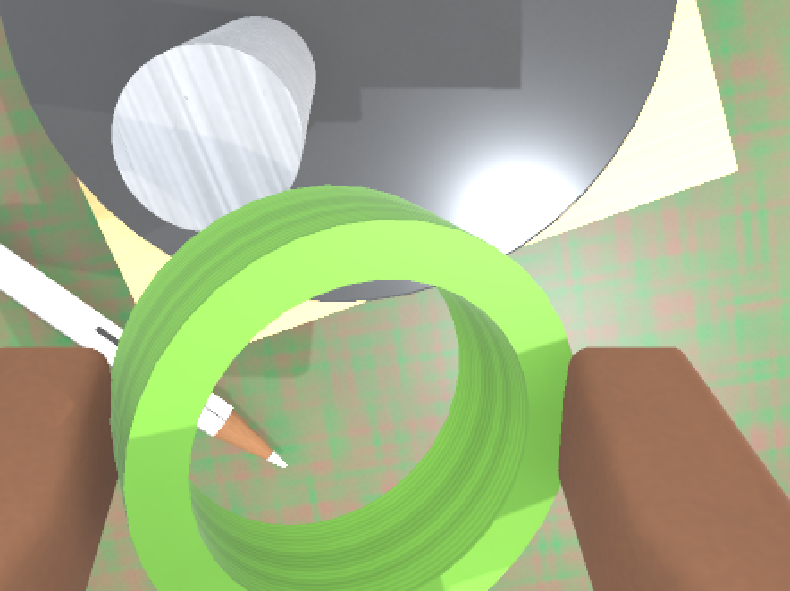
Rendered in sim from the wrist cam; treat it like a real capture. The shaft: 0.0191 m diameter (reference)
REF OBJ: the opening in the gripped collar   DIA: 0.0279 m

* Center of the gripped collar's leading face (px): (319,385)
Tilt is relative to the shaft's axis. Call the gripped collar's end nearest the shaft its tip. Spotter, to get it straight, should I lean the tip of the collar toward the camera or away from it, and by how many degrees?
Toward the camera, 6°
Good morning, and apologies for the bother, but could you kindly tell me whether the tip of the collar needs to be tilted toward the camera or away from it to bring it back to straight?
Toward
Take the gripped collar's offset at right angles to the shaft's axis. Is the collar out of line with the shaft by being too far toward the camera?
No
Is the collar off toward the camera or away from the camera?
away from the camera
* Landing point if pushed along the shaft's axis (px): (321,322)
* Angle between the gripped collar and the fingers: 24°
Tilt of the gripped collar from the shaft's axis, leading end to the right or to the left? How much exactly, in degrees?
18° left
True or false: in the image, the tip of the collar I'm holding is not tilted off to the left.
False
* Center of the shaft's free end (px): (207,140)
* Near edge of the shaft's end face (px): (229,47)
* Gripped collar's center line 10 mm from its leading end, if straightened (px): (317,442)
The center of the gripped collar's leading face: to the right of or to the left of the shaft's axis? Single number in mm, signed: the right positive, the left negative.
16.1
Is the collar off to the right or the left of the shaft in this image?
The right
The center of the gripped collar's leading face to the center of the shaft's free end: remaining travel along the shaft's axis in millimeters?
Hard to tell from nearly end-on: roughly 6 to 17 mm. A side view would help.
